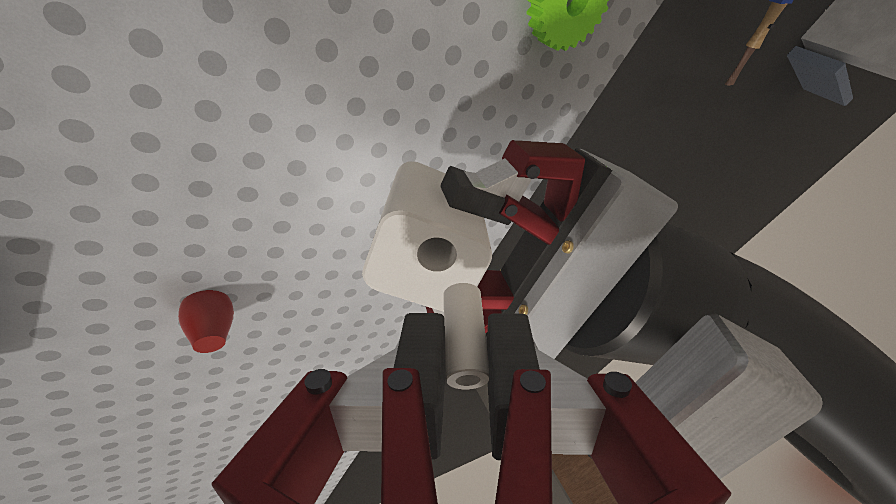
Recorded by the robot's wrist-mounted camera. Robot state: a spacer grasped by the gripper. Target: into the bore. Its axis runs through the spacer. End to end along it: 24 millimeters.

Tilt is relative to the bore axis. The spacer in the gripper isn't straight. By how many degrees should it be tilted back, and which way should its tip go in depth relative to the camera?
15.3°, tip away from the camera
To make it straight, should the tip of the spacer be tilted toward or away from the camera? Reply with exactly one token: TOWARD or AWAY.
AWAY
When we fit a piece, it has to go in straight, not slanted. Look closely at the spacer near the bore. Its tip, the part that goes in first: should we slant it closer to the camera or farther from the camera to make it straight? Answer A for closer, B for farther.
B
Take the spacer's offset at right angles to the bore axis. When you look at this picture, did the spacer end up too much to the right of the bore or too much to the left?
right
